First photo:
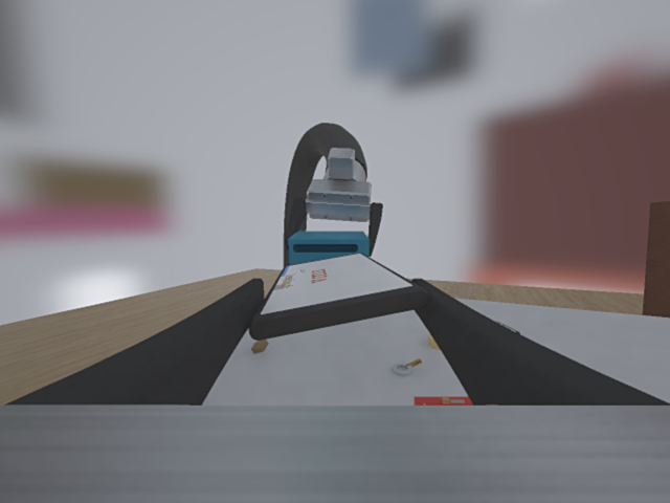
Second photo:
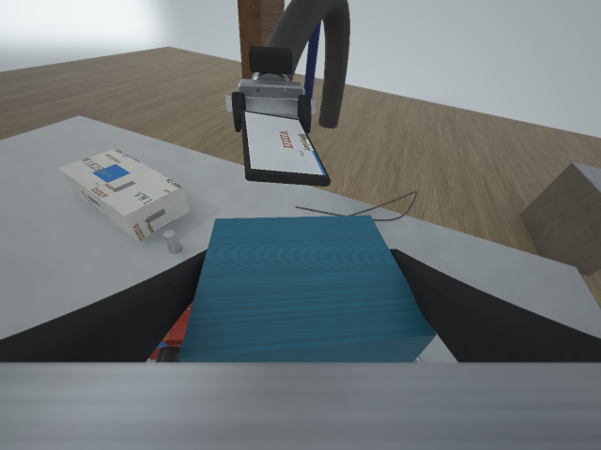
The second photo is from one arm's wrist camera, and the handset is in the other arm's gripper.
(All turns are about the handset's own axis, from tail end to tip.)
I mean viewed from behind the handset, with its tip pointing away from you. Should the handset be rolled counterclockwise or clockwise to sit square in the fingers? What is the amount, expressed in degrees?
9.3 deg clockwise
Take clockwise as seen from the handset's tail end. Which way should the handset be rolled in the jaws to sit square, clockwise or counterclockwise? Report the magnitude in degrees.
9.3 deg clockwise
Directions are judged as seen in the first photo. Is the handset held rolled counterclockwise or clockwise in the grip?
Counterclockwise
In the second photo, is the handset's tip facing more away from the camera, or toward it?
Toward
